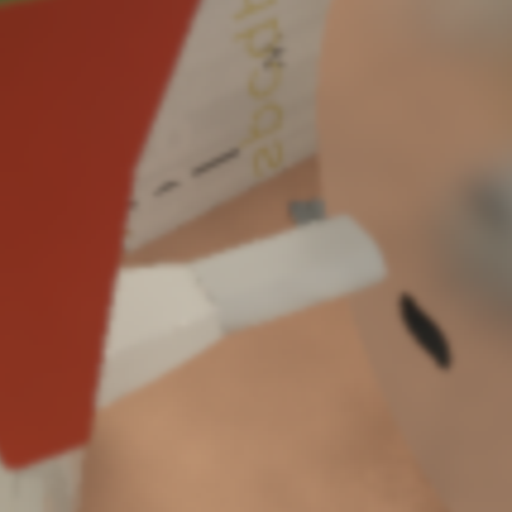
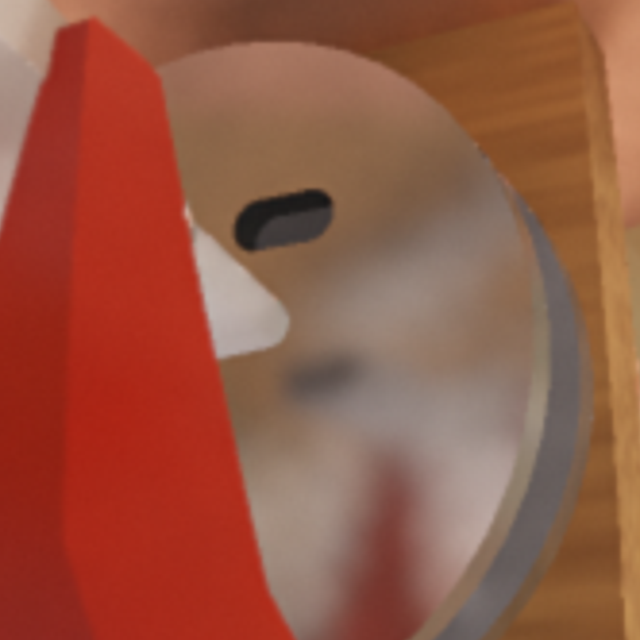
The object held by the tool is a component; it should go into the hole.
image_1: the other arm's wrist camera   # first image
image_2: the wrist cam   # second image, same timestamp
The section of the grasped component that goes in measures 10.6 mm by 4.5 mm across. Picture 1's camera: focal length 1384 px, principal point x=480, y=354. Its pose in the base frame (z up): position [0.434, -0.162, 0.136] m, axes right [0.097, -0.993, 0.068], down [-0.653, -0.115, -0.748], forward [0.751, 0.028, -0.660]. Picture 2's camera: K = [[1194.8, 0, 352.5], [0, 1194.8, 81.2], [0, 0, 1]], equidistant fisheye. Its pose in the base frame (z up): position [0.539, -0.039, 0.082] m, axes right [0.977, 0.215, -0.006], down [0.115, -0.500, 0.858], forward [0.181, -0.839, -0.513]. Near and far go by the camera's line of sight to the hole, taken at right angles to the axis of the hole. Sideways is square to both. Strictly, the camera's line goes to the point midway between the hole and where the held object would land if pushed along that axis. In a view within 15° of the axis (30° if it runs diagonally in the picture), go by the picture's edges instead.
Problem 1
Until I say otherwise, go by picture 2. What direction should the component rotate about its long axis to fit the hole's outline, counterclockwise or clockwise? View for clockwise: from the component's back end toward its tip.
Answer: clockwise
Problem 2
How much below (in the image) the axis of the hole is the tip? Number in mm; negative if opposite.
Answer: 11.5
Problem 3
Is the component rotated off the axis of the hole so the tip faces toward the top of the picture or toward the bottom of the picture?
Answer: down
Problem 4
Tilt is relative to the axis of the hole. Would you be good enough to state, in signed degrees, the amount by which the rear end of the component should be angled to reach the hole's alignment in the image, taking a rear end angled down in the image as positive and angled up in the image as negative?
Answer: +6°
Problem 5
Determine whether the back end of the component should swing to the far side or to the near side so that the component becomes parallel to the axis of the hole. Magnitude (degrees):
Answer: far side, 1°
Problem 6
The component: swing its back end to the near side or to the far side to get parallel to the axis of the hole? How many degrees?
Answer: far side, 1°
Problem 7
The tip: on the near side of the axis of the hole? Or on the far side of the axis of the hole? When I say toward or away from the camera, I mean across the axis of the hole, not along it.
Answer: near side
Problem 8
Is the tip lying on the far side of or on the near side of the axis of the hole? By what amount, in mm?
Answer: near side, 9.3 mm
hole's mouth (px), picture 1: x=424, y=331
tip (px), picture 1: x=364, y=246
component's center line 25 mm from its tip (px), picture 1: x=138, y=321
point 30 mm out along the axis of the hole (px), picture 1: x=183, y=418
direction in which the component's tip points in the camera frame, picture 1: [0.88, -0.33, 0.35]
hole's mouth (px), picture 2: x=282, y=220
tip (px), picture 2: x=239, y=332
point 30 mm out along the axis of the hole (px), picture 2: x=110, y=86
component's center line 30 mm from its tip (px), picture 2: x=58, y=177
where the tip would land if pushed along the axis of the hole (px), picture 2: x=281, y=356
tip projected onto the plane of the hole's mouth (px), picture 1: x=428, y=226
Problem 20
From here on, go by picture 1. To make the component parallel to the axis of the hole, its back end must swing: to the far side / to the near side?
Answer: near side
